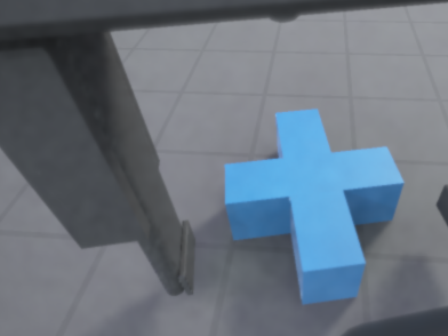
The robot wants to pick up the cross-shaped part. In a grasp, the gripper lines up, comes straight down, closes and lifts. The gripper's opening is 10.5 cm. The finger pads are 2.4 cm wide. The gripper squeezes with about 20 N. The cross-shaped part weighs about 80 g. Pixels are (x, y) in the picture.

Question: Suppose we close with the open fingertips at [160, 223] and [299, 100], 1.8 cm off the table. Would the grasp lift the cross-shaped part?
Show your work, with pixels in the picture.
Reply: Way in: clear.
The fingers overlap it by 1.0 cm from their tips.
They only catch its edge, so the first finger pushes it aside.
Answer: No
